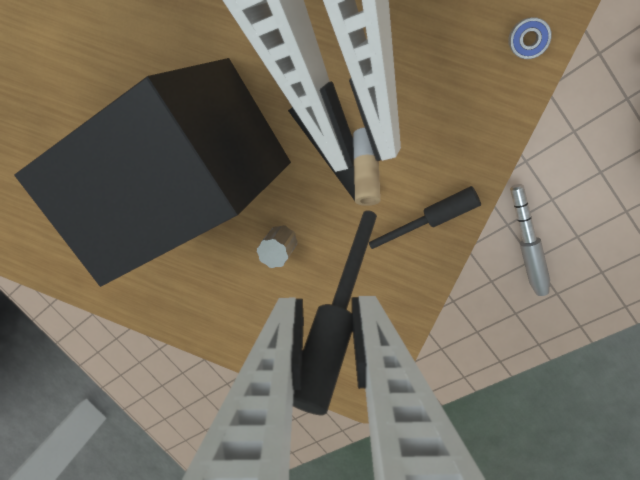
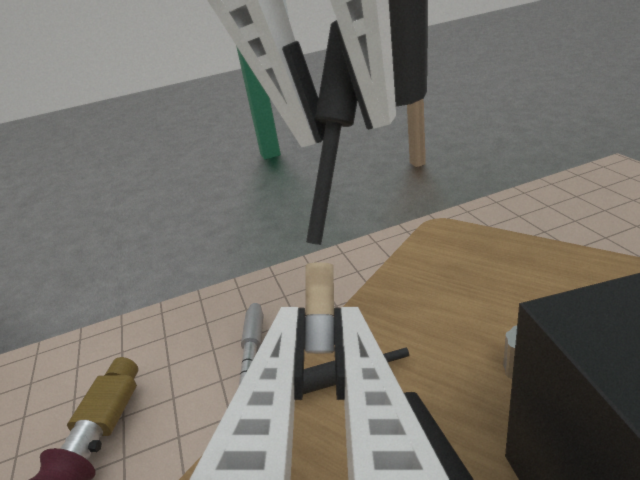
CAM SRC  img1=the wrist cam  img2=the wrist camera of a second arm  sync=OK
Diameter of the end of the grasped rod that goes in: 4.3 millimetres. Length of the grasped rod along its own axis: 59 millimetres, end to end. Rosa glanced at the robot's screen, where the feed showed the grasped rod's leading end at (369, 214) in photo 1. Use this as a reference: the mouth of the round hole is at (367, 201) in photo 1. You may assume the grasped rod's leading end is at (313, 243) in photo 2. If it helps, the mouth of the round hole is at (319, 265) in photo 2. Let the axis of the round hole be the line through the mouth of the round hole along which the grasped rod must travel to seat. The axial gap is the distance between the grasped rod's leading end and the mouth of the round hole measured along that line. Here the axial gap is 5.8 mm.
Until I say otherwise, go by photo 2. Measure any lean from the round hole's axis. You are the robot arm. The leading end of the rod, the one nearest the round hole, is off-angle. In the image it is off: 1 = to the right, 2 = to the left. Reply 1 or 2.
2

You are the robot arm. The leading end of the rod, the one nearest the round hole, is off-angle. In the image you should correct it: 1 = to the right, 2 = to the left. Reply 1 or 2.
1

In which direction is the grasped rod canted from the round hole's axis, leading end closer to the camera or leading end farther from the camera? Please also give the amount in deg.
Farther, 21°

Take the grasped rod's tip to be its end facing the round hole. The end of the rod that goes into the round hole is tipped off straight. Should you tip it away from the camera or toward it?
toward

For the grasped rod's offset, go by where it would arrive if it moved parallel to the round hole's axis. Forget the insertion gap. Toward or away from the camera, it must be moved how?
Away from the camera
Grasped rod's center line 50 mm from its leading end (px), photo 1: (317, 370)
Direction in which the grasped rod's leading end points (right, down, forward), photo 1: [0.31, -0.81, 0.49]
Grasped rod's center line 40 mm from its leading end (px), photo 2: (338, 99)
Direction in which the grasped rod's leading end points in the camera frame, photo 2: [-0.17, 0.98, 0.08]
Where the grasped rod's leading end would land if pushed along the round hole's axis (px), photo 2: (313, 263)
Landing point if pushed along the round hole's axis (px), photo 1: (369, 197)
